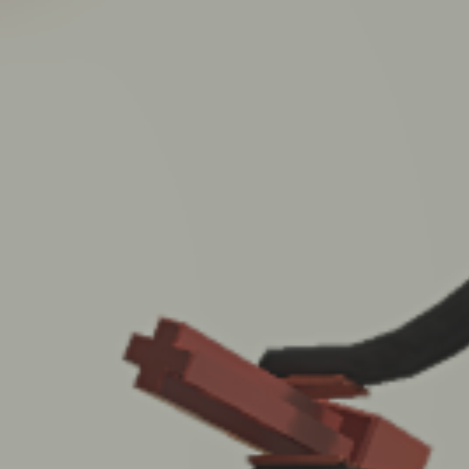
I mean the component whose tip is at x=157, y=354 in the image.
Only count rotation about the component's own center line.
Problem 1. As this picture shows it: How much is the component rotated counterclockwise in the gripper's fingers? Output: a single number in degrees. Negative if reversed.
-17.8
